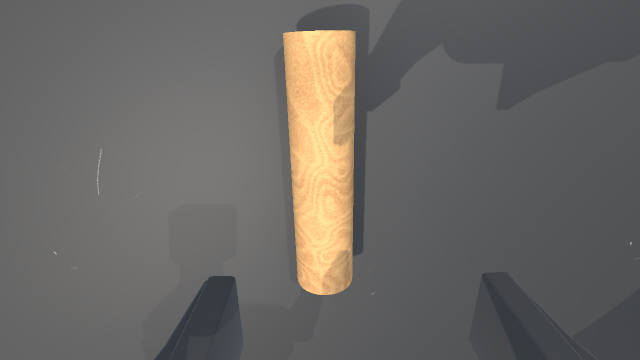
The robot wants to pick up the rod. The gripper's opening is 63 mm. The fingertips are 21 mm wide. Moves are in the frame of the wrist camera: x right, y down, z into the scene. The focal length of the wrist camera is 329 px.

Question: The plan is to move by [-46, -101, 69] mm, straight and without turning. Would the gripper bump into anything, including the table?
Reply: Yes
